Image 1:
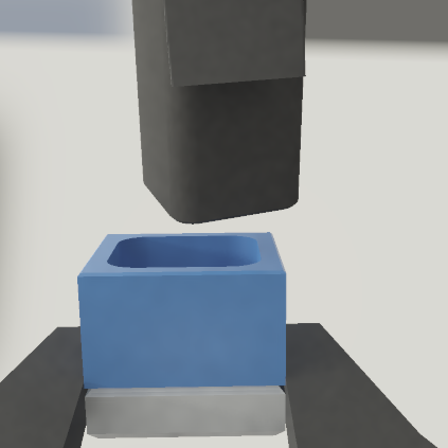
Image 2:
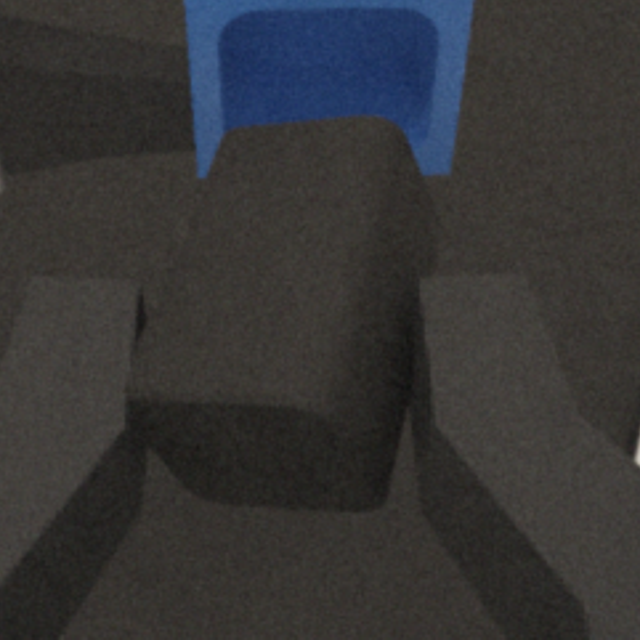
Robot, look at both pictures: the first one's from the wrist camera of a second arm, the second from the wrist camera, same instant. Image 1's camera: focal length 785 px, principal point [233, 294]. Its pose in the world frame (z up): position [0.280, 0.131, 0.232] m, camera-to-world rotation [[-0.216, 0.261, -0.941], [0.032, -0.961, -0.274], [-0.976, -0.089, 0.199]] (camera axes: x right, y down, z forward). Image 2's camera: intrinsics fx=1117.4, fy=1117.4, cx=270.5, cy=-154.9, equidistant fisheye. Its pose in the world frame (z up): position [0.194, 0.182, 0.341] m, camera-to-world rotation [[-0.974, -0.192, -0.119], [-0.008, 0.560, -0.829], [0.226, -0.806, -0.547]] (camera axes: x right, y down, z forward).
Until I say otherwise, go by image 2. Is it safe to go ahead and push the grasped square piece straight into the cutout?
Not yet. Tilt the grasped square piece's rear end 14 degrees to the right, pivoting on its leading end. Roll it 21 degrees clockwise, as seen from its rear end. Shift the grasped square piece 0.005 m nearer to the camera. Then guide it straight in.

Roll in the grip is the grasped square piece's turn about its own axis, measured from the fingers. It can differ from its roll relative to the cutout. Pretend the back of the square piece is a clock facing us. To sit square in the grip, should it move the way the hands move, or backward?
It should move the way the hands move, 21°.

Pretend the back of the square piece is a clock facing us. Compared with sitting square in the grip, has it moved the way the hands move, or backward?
It has moved backward, 21°.

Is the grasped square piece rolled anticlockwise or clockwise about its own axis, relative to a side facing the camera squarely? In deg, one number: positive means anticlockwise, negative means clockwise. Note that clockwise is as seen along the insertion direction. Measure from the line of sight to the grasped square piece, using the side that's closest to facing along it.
29
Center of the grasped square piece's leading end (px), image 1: [218, 193]
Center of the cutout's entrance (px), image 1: [186, 250]
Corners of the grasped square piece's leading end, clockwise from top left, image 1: [142, 180], [251, 164], [301, 206], [180, 227]
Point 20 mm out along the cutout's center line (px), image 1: [182, 110]
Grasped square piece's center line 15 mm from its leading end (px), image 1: [217, 89]
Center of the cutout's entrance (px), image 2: [327, 90]
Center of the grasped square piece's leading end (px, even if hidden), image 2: [333, 184]
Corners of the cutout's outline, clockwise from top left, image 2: [215, 9], [443, 6], [425, 159], [224, 162]
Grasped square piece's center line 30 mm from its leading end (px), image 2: [254, 450]
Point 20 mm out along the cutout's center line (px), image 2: [336, 248]
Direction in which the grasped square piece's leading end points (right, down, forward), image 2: [0.25, -0.51, 0.82]
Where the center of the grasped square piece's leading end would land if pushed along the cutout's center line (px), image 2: [330, 124]
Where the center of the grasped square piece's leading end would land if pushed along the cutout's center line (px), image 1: [219, 249]
